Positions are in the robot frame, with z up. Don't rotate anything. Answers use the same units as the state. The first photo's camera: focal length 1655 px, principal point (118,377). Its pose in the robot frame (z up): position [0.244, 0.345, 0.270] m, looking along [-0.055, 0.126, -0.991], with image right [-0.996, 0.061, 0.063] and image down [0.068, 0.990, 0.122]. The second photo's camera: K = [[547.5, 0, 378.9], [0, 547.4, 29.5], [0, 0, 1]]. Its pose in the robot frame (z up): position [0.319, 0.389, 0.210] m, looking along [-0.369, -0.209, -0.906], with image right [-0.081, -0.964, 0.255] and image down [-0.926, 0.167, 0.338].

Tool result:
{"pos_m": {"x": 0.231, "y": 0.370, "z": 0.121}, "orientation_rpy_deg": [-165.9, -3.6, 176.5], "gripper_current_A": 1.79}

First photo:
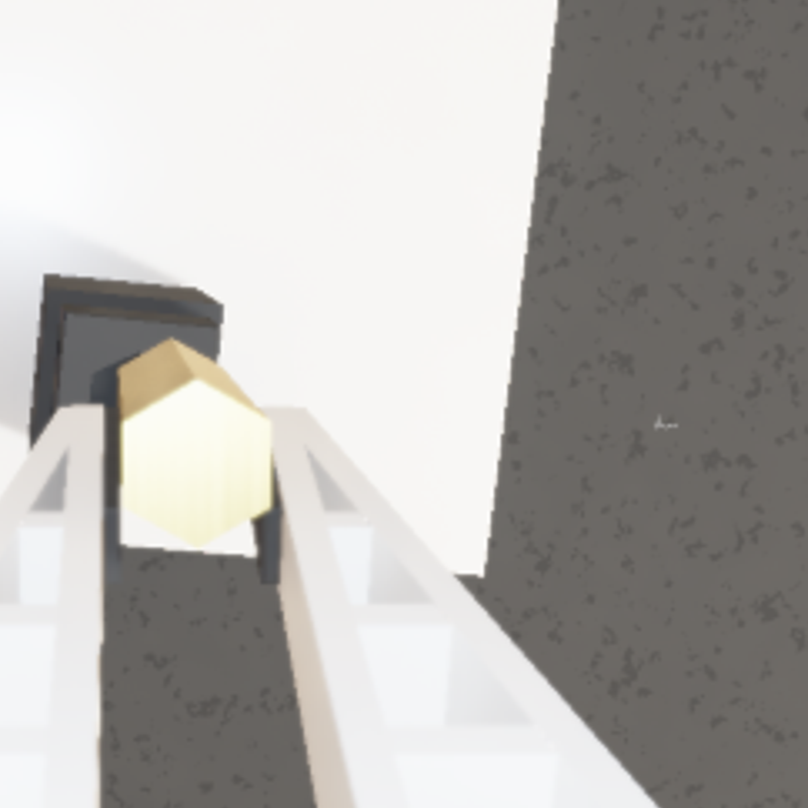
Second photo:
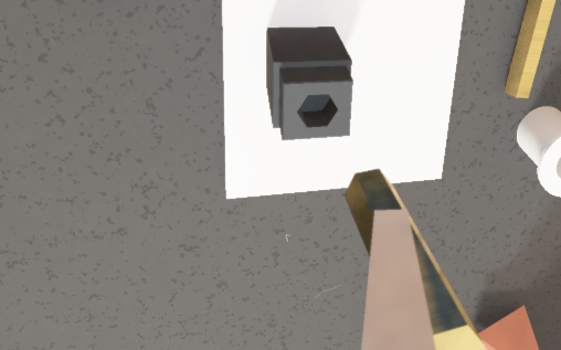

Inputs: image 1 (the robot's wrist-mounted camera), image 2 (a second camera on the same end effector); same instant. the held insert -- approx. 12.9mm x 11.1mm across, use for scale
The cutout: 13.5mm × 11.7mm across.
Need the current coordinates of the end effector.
{"x": 0.231, "y": 0.370, "z": 0.121}
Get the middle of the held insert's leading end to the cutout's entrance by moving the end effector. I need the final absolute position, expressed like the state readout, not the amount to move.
{"x": 0.232, "y": 0.376, "z": 0.078}
